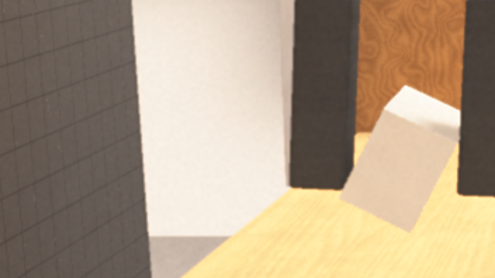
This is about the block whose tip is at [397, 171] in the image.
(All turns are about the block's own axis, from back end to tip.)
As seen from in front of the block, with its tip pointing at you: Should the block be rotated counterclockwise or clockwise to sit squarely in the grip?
counterclockwise
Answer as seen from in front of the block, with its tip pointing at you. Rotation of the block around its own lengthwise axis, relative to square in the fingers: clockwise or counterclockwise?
clockwise
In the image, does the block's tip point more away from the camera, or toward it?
toward
